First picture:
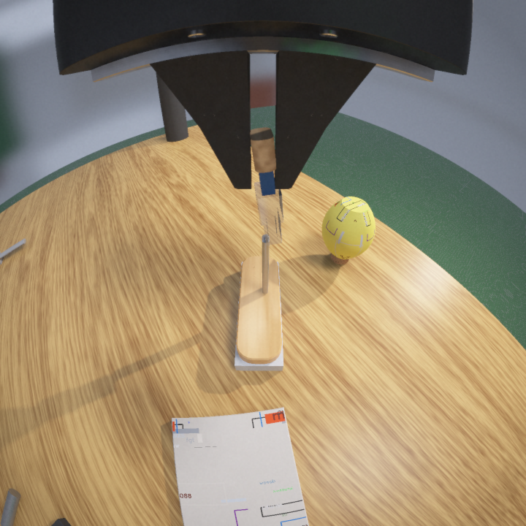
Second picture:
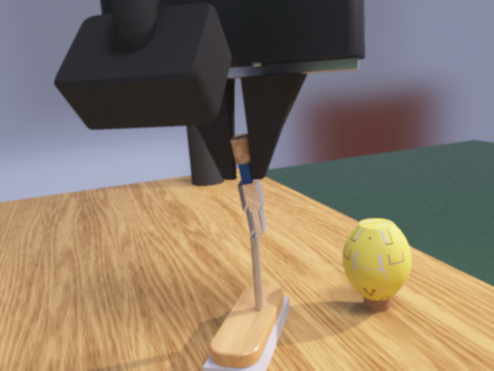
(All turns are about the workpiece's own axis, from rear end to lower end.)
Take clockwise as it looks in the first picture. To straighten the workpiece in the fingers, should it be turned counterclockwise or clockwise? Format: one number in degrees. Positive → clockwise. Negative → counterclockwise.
6
